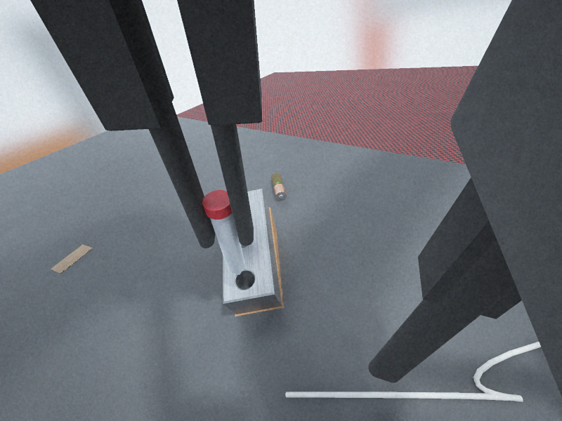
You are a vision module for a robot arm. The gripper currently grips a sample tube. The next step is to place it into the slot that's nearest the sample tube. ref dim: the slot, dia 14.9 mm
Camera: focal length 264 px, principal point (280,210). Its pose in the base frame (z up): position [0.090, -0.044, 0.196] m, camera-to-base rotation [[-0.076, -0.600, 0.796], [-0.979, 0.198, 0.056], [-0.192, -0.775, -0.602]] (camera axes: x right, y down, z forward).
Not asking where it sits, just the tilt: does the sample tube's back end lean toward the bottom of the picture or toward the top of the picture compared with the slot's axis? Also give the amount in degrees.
8° up
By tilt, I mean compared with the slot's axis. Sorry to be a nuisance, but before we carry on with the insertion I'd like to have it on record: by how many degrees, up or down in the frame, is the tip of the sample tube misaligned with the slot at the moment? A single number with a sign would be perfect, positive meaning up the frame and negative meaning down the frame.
-8°
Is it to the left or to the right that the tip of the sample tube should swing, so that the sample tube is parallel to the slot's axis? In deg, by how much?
8° right
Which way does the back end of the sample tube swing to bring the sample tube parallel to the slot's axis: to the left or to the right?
left
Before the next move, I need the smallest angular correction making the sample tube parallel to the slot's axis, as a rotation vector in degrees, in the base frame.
[-8, -7, -3]
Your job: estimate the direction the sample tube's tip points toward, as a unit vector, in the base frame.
[0.19, 0.15, -0.97]
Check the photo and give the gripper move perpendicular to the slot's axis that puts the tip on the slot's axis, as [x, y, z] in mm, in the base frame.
[0.8, -0.1, 0.3]
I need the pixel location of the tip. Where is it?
(238,272)
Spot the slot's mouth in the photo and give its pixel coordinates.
(244,279)
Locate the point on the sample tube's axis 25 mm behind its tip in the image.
(232,253)
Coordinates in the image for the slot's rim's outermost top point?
(245,269)
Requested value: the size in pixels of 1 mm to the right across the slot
1.3
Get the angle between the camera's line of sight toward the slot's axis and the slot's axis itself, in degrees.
26
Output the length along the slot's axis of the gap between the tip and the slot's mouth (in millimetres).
16
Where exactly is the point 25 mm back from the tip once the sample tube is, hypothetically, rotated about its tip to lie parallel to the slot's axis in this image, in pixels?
(227,258)
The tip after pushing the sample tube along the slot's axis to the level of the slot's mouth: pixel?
(244,280)
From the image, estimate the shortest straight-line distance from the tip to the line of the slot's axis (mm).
1
